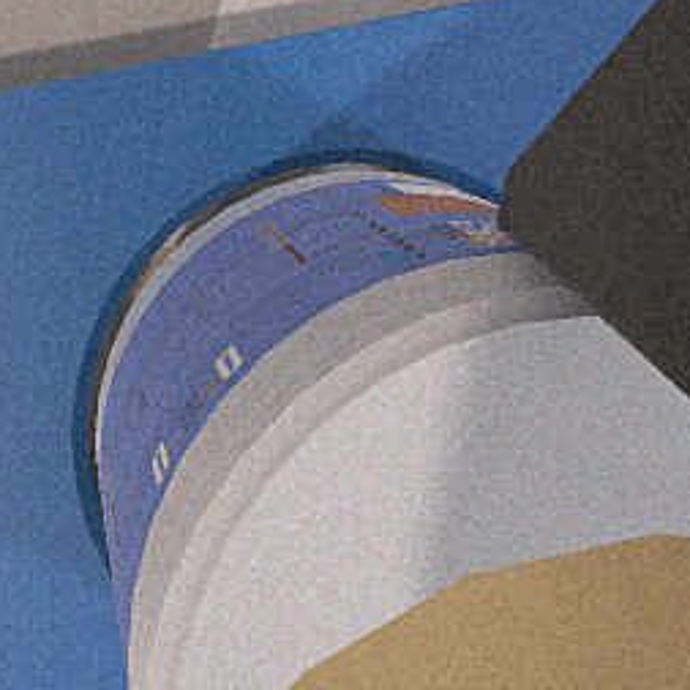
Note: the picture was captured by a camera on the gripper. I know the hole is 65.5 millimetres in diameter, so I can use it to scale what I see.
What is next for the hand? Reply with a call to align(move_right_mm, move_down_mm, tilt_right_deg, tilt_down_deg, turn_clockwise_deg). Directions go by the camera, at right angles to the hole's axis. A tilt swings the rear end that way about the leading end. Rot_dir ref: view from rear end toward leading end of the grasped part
align(-0.1, 0.4, 0, 0, 0)
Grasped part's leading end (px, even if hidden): (355, 428)
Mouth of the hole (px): (351, 427)
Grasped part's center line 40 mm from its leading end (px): (436, 534)
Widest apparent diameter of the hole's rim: 528 px
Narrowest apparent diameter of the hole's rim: 508 px
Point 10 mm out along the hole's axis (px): (368, 448)
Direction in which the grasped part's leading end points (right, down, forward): [-0.11, -0.02, 0.99]
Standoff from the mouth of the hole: 2.2 mm
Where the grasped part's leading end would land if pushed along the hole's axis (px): (352, 423)
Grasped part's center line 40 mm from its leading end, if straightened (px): (436, 532)
